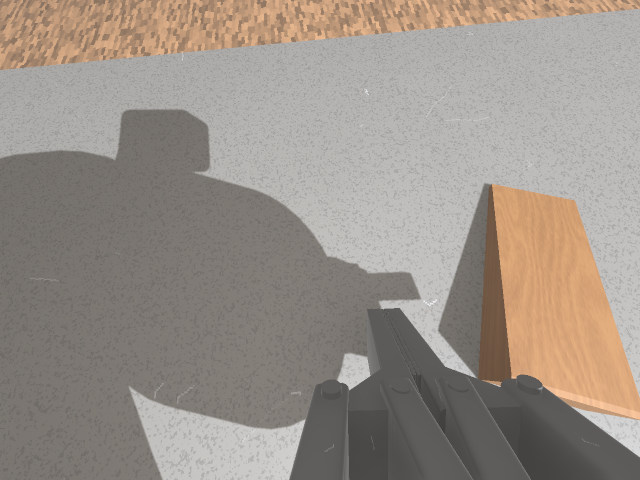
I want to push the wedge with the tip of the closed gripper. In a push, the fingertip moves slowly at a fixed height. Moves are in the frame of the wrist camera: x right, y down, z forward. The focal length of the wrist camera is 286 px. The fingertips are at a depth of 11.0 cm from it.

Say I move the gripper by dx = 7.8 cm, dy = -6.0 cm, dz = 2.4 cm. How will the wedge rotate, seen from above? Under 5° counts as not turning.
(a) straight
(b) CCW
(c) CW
c

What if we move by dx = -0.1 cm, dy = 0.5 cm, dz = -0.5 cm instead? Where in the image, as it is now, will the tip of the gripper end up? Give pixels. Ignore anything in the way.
[385, 352]
